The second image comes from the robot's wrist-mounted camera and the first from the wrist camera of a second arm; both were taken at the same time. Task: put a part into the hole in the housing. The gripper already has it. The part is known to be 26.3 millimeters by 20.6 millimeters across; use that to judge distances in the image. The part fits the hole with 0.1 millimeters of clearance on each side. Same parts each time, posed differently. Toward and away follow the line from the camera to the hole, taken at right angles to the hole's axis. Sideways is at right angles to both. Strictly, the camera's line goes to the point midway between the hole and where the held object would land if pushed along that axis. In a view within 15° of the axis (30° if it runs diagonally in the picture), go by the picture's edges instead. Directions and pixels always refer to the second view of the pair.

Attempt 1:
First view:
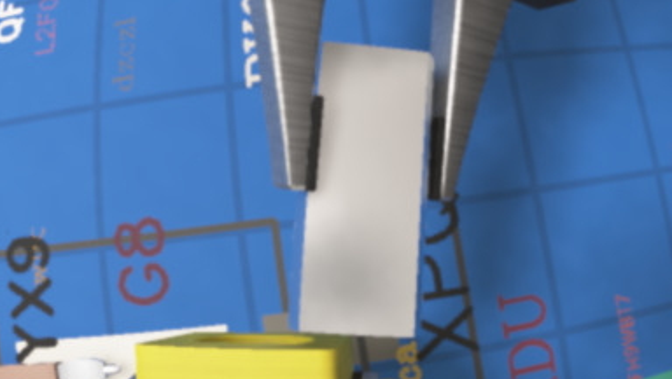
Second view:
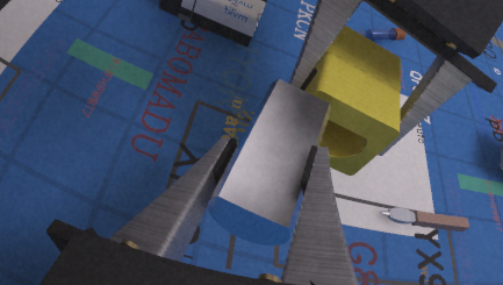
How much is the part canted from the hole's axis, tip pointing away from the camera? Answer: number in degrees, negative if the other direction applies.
+2

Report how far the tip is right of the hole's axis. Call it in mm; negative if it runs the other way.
-18.4

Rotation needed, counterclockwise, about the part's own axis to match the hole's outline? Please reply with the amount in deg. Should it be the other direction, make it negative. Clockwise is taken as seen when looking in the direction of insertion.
-8

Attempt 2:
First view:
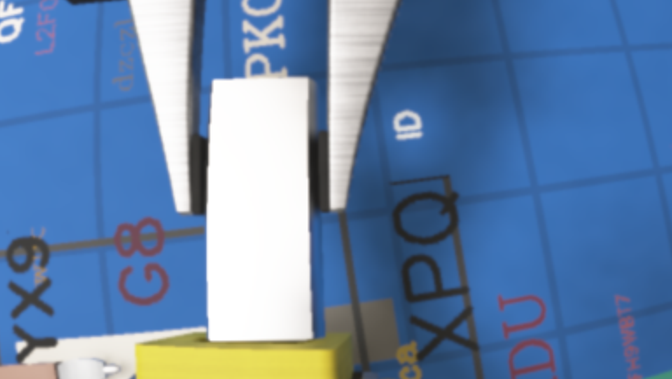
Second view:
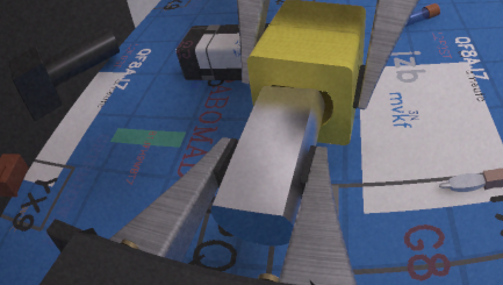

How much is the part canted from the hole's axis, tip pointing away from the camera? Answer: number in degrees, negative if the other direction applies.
-1

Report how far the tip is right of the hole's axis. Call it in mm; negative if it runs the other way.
-3.3

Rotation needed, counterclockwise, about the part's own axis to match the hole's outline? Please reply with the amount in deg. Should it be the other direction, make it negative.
-4
